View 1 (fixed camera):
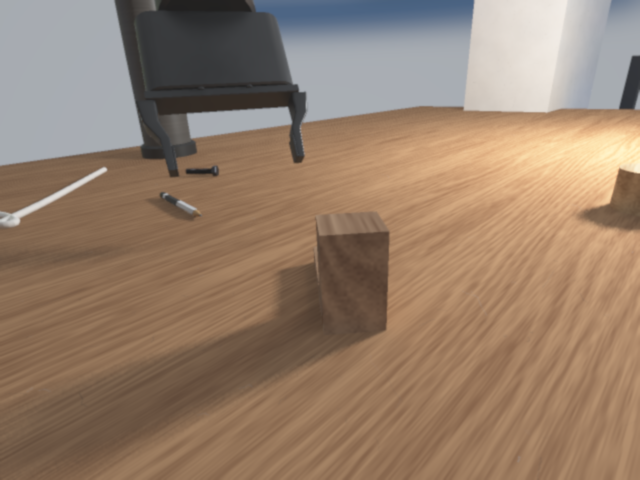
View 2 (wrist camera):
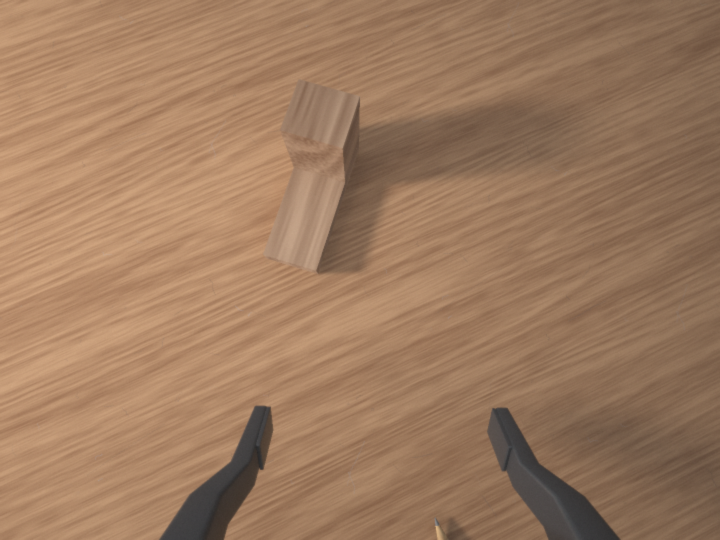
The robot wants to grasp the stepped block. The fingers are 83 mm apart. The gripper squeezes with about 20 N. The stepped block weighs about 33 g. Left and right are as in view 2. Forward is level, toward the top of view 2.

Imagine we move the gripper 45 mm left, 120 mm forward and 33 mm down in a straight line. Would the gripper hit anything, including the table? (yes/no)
no
